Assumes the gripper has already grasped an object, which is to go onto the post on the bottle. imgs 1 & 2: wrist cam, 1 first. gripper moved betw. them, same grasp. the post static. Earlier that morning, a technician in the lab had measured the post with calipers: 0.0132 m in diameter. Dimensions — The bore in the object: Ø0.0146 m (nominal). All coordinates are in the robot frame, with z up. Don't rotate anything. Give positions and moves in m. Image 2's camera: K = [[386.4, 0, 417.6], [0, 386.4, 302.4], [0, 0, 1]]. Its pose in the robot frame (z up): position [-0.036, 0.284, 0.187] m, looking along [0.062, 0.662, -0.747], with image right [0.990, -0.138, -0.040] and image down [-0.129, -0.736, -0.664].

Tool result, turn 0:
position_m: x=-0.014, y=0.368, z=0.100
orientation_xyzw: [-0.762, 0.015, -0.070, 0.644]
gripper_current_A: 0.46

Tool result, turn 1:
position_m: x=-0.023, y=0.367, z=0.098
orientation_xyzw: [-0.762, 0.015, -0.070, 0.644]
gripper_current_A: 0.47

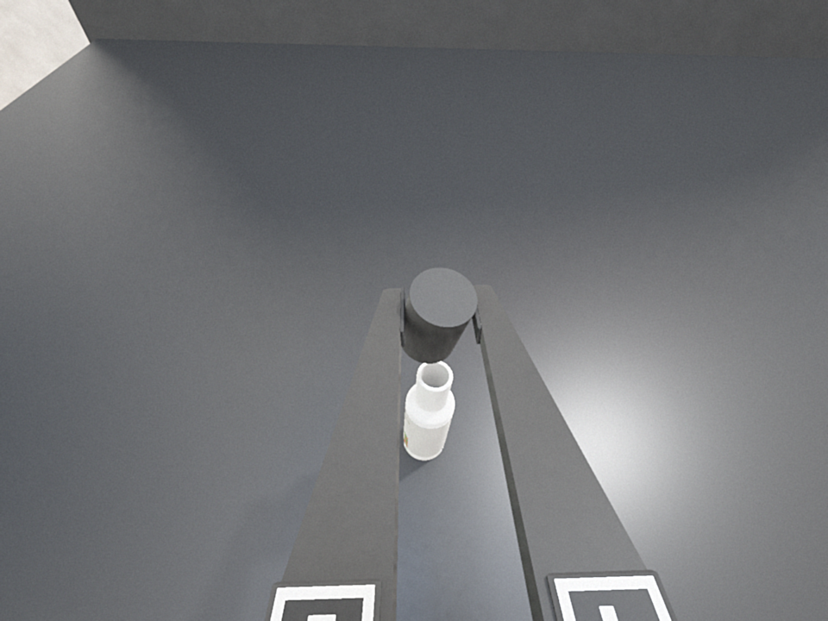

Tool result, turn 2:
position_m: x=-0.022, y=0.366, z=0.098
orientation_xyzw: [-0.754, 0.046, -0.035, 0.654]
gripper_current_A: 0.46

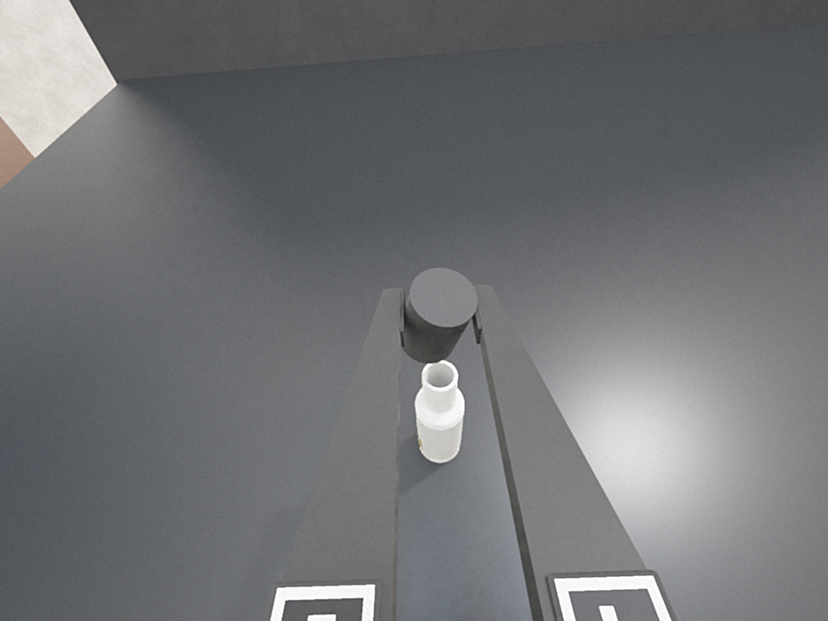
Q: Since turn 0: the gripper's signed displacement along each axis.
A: x=-0.008, y=-0.002, z=-0.002

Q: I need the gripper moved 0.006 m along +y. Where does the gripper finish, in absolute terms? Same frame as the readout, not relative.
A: x=-0.022, y=0.372, z=0.098
